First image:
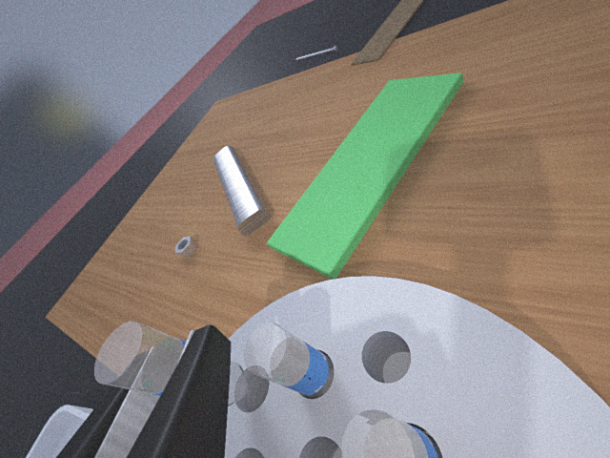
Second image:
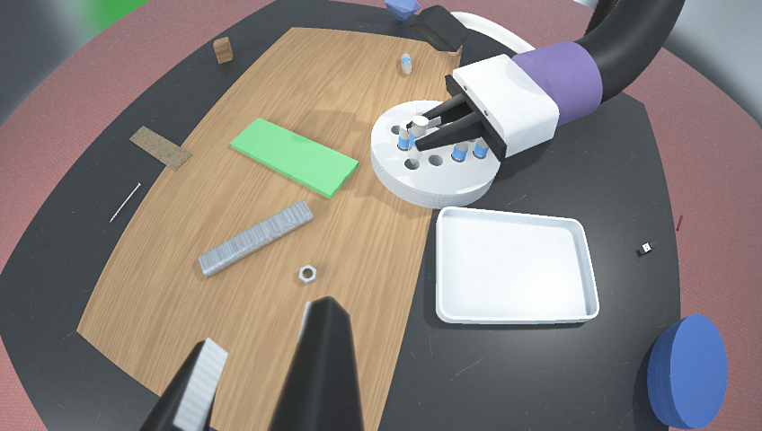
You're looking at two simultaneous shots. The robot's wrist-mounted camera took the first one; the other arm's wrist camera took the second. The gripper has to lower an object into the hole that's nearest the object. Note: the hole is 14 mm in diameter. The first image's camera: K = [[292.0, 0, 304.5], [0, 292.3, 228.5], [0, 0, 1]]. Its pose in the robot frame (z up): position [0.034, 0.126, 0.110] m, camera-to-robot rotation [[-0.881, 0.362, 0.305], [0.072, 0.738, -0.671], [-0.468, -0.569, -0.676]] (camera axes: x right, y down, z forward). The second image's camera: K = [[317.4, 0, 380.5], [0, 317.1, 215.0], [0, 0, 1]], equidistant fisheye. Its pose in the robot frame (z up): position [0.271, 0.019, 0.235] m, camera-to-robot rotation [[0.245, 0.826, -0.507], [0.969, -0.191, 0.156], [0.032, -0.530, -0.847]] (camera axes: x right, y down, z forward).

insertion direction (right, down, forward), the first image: [0.47, 0.57, 0.68]
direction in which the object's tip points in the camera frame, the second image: [-0.05, 0.58, 0.82]
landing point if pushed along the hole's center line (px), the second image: [413, 164]
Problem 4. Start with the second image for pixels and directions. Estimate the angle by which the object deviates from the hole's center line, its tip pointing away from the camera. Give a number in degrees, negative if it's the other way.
-3.4
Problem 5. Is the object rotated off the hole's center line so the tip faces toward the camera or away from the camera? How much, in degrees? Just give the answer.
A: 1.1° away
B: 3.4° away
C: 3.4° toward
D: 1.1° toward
C
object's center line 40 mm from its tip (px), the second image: [419, 128]
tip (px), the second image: [413, 163]
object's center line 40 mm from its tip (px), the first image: [149, 360]
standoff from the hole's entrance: 1 mm
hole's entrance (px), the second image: [412, 164]
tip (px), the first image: [247, 390]
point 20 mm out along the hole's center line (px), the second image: [414, 148]
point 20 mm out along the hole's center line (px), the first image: [209, 373]
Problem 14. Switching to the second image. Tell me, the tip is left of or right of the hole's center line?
right
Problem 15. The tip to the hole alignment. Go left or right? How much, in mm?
left, 1 mm
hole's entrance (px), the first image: [251, 387]
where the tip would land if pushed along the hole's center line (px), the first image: [250, 390]
